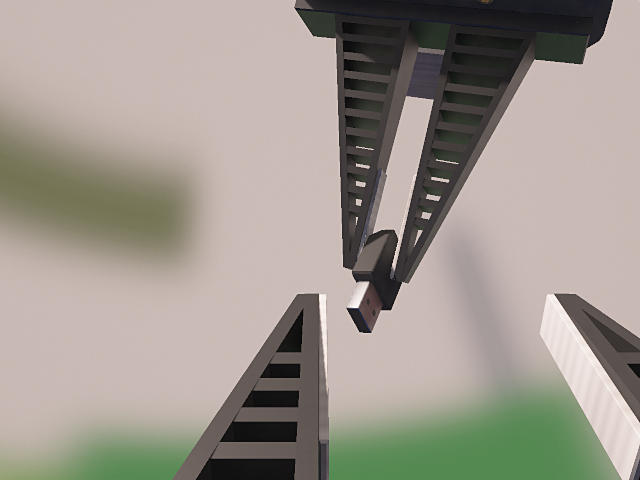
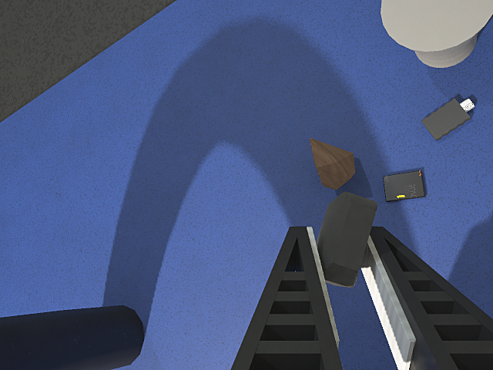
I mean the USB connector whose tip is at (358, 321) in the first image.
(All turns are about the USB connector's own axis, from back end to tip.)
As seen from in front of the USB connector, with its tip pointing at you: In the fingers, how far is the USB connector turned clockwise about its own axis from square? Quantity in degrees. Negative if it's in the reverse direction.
-19
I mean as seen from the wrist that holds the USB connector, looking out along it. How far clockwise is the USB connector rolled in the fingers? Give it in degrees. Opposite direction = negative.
19
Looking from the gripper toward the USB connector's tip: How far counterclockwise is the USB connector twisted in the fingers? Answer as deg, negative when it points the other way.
-19
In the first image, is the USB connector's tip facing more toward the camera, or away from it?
toward
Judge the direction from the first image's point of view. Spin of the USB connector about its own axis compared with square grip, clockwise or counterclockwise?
counterclockwise
